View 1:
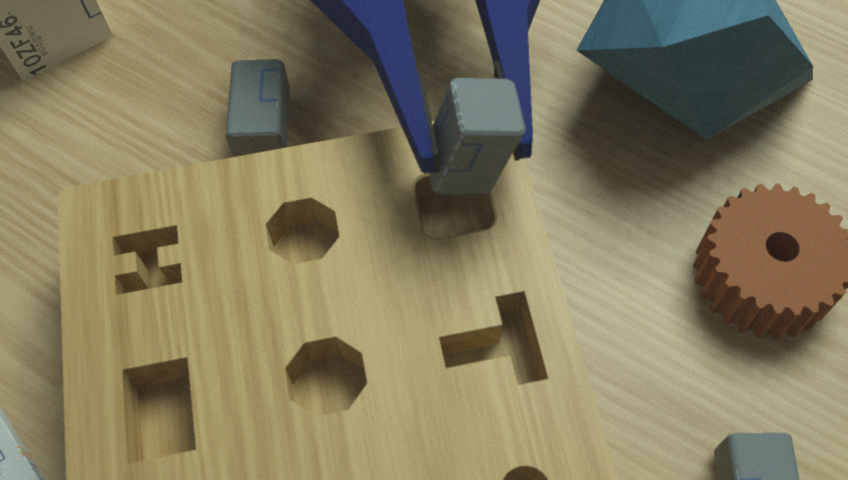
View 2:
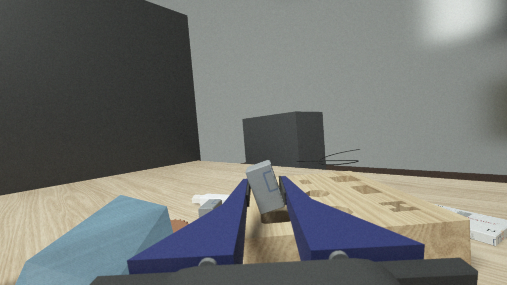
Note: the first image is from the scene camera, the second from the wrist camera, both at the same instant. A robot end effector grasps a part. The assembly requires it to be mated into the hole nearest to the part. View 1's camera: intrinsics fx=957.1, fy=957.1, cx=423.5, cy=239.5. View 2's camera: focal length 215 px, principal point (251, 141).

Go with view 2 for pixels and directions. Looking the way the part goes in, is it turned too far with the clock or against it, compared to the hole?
With it

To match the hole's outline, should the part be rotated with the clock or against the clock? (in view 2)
against

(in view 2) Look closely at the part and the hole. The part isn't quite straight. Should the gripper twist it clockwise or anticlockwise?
anticlockwise

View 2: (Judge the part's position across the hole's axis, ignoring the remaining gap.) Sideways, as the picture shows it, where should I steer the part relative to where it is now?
Further right

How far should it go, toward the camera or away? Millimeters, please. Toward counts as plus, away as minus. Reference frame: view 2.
-5.2 mm

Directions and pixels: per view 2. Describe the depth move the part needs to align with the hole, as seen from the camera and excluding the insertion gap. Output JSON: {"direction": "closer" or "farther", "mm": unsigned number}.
{"direction": "farther", "mm": 5.2}

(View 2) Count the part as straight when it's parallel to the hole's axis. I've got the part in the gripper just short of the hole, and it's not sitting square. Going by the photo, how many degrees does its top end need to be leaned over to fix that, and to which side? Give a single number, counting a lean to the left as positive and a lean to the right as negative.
-15°

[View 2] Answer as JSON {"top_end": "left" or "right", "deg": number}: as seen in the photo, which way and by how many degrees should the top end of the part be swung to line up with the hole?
{"top_end": "right", "deg": 15}

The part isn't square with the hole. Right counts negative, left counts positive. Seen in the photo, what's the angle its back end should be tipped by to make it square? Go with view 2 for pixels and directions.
-15°
